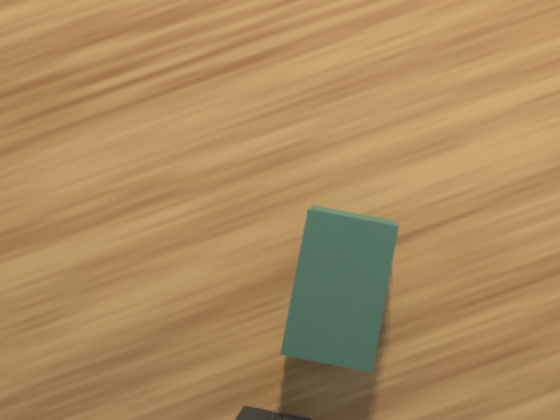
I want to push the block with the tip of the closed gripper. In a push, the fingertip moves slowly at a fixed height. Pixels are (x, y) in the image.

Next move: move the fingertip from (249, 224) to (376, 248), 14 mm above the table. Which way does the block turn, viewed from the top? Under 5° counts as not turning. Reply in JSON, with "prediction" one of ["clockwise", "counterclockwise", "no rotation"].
{"prediction": "clockwise"}
